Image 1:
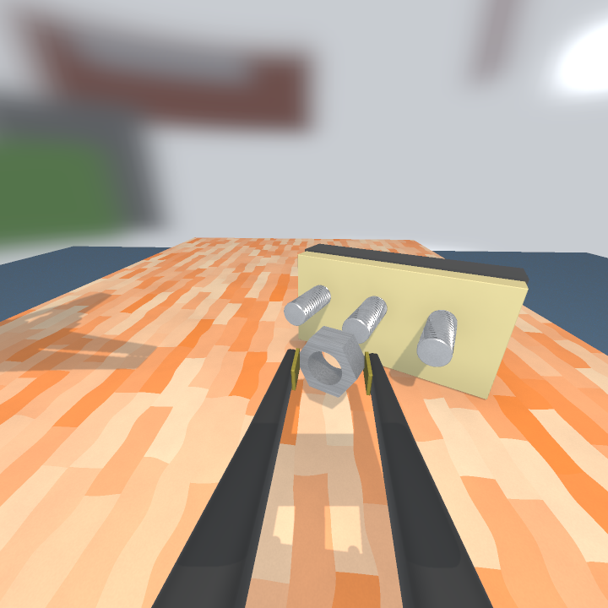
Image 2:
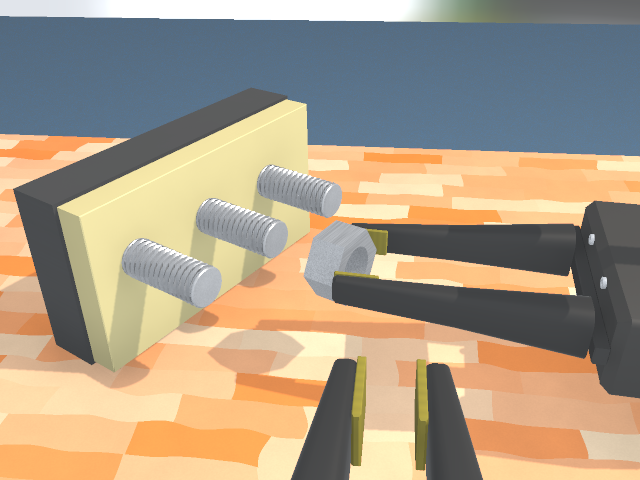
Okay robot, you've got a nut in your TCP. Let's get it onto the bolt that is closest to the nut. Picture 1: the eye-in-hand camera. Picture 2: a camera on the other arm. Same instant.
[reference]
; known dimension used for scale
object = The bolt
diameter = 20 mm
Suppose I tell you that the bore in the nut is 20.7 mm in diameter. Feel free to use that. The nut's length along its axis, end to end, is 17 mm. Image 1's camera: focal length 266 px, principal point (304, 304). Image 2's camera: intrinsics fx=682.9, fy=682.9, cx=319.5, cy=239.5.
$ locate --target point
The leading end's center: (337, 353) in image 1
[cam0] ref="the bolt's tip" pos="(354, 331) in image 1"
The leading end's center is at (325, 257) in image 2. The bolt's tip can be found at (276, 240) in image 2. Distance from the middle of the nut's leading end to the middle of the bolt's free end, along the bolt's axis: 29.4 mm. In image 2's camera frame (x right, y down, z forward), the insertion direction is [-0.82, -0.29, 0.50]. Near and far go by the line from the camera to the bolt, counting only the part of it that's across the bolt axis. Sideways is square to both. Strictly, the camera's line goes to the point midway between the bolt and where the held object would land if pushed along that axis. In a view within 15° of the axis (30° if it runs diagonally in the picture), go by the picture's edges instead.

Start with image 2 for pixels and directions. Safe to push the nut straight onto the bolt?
Yes. It's lined up and straight, so push it straight on.
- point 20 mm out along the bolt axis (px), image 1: (343, 345)
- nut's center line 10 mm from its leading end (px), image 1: (329, 361)
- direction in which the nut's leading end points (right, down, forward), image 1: [0.51, -0.34, 0.79]
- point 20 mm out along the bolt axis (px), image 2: (309, 251)
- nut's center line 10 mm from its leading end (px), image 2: (343, 263)
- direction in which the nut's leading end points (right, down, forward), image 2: [-0.82, -0.27, 0.50]
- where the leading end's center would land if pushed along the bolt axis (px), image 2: (277, 239)
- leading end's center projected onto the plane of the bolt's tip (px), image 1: (355, 331)
